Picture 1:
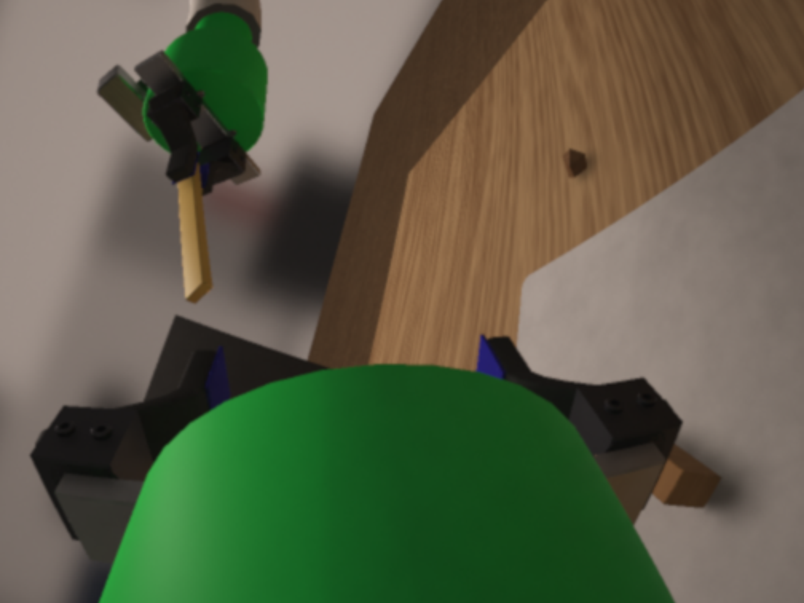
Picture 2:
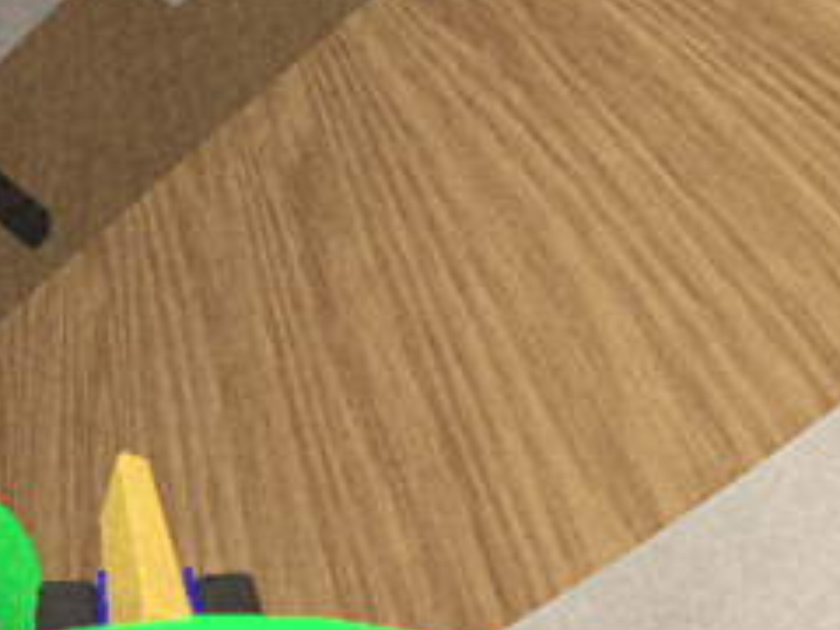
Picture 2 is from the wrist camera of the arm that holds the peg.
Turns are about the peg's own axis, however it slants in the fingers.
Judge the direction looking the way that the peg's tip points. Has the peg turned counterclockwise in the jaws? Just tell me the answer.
no
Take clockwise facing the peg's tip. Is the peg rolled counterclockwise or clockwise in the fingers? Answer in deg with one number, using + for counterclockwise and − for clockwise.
+18
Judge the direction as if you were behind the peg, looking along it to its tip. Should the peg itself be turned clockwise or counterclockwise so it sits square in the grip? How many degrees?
counterclockwise, 18°
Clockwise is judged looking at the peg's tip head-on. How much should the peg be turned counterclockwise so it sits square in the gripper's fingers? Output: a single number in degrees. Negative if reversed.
-18
